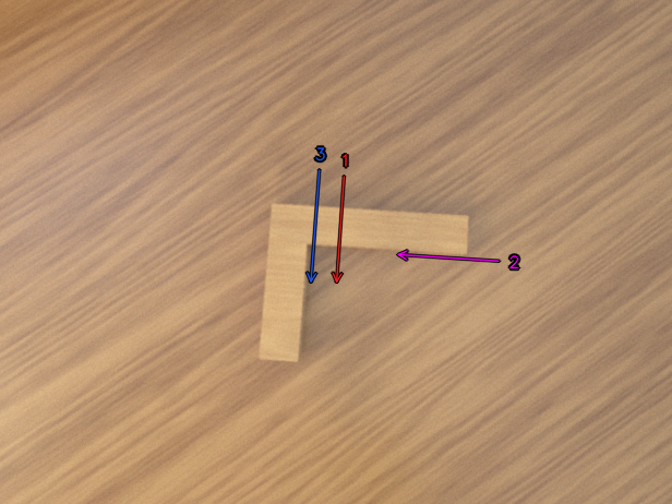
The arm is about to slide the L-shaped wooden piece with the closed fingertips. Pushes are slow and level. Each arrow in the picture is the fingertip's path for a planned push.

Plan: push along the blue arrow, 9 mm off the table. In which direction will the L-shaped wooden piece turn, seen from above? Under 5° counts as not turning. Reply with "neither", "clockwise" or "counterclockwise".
counterclockwise
